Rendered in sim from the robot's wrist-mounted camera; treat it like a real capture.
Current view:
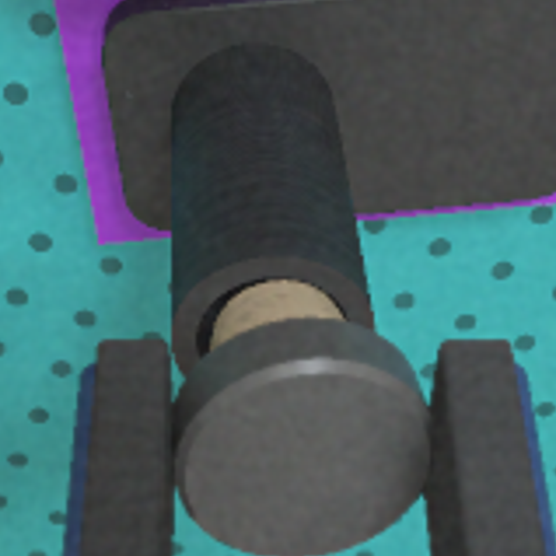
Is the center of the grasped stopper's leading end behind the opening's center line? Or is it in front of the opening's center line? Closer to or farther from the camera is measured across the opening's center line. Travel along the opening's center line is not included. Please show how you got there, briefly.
Leading end at (277, 334), opening at (273, 339)
Gap along the axis ≈ 16.1 mm
Pushed straight in, it lands at (269, 254)
Its miss has a component of 84.5 px toward the viewer
Scale that way ≈ 5.99 px/mm
Offset = 84.5 / 5.99 = 14.1 mm
So: in front
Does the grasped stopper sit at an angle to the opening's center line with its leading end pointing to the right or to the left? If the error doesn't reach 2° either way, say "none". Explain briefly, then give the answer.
Leading end at (277, 334)
20 mm back along its center line: (302, 444)
If it were straight, that would be at (288, 452)
The difference has a component of 14.1 px to the right
At about 9.33 px/mm, that's 14.1 / 9.33 = 1.5 mm
Its rear end leans asin(1.5 / 20) = 4° that way, so its leading end points to the left
So: left
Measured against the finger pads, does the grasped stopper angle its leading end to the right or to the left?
left
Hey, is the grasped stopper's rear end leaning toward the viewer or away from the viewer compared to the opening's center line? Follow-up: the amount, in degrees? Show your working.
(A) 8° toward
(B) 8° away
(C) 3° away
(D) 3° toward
If it were straight, the grasped stopper would be seen about 40° from end-on
It's seen about 37° from end-on
Its rear end leans 40 - 37 = 3° toward the viewer, so its leading end points away from the viewer
So: D
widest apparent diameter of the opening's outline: 154 px
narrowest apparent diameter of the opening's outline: 118 px
